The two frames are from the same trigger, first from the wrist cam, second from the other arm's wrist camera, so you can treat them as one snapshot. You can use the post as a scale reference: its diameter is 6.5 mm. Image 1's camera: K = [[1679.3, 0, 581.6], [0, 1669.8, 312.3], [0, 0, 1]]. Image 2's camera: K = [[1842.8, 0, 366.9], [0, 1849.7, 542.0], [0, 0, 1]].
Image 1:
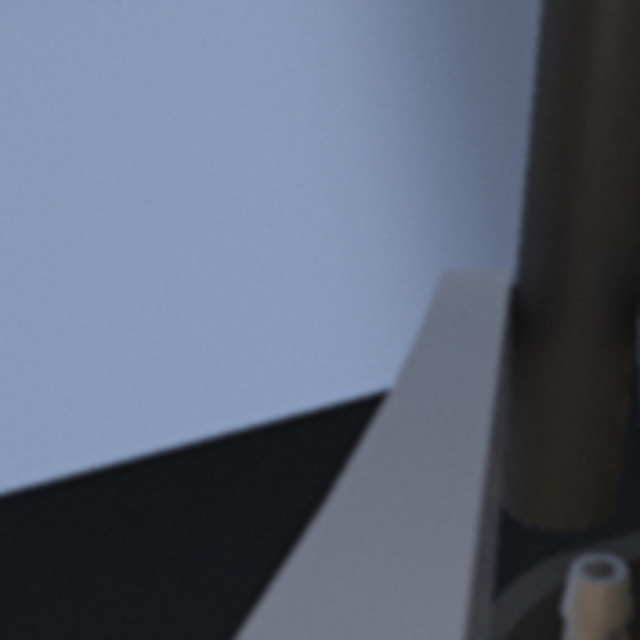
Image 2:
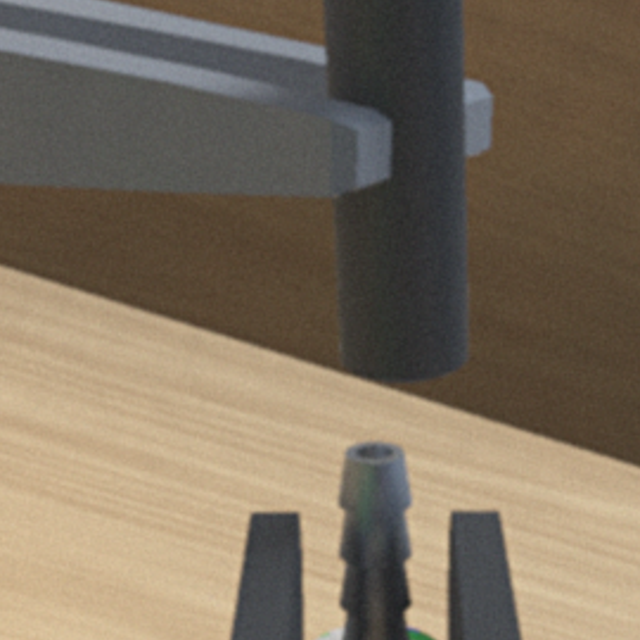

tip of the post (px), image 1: (599, 569)
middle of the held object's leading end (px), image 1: (554, 500)
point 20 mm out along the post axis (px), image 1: (611, 373)
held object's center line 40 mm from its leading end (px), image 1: (602, 70)
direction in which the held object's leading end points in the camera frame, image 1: [-0.10, 0.91, 0.40]
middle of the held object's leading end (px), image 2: (404, 359)
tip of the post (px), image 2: (374, 452)
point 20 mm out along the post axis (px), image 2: (373, 218)
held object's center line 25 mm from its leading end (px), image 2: (395, 61)
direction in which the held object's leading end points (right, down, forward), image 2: [0.04, 0.89, 0.46]
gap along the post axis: 7 mm
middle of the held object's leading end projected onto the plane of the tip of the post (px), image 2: (404, 436)
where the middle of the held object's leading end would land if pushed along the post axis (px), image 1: (551, 566)
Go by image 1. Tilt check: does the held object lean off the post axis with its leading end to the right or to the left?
left
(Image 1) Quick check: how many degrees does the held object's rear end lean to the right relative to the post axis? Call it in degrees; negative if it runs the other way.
3
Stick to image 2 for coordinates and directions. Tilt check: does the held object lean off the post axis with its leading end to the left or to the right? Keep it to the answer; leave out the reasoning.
right
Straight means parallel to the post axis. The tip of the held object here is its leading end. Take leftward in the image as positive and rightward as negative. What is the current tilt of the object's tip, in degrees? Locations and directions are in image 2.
-2°
